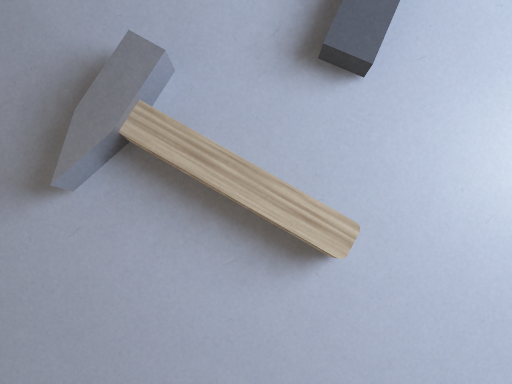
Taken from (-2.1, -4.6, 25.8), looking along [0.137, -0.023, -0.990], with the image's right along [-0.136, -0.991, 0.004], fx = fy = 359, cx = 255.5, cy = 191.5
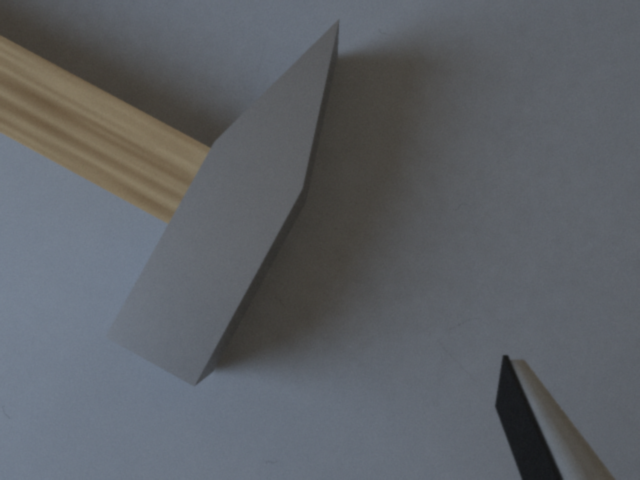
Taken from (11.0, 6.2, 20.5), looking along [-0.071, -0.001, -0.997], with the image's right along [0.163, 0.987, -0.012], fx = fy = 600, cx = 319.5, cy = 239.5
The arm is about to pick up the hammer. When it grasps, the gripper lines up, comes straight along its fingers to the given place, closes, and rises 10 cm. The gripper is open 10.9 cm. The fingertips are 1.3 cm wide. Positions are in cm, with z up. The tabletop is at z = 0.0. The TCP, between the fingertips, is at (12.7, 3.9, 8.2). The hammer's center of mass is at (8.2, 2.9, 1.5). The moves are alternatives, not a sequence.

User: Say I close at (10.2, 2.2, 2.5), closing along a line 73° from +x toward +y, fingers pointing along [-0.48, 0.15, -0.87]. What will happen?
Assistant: It swings in the fingers, since they grip too far from its center of mass.

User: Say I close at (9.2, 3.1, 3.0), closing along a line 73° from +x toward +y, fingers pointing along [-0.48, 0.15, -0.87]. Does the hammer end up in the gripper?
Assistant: No.
